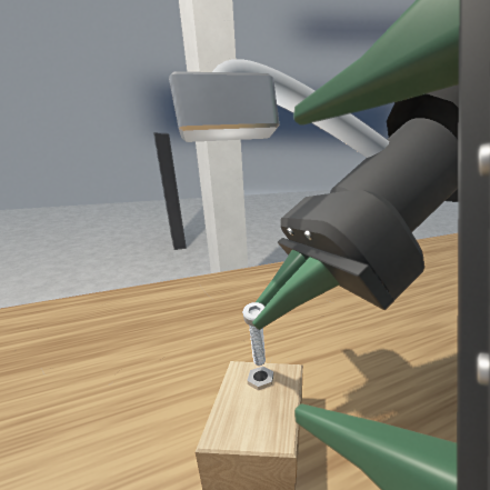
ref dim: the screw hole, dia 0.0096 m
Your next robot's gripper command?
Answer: Swing the grasped bolt's top 18 degrees to the far side, pivoting on its tip. Move the grasped bolt 6 mm to the near side. Then slide it straight in.
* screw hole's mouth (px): (260, 375)
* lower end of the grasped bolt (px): (259, 360)
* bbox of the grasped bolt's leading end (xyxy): [253, 355, 265, 366]
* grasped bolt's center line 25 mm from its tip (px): (257, 339)
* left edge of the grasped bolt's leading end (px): (253, 361)
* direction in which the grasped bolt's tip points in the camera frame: [-0.06, 0.72, 0.69]
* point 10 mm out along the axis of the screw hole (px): (260, 364)
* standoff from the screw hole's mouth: 8 mm
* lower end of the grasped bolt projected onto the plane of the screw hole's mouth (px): (260, 369)
